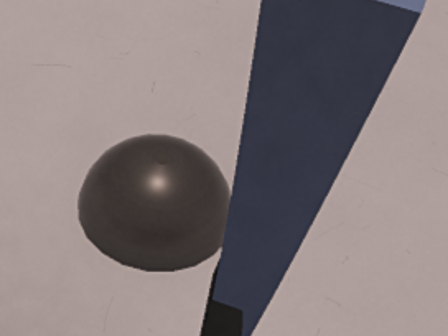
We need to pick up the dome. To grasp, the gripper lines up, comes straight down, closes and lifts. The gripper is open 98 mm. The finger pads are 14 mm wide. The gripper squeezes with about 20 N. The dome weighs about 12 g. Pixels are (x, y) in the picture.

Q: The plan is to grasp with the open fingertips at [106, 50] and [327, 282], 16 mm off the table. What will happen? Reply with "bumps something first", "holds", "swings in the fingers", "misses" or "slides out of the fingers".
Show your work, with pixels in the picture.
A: Way in: clear.
The fingers overlap it by 4 mm from their tips.
They meet a corner or a slope.
That's too steep for friction to hold.
Answer: slides out of the fingers
